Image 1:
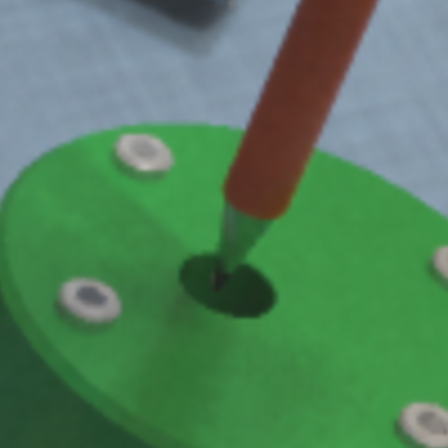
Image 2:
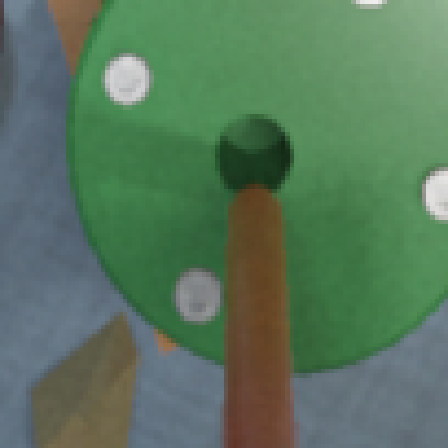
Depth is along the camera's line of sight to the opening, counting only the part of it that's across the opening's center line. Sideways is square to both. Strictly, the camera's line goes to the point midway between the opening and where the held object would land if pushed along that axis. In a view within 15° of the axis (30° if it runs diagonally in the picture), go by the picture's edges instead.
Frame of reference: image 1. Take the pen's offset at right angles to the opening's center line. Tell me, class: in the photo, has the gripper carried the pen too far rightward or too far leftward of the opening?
It has carried it too far leftward.
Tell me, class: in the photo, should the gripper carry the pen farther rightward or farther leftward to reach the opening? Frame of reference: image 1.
It should carry it farther rightward.
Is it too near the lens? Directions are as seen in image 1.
Yes
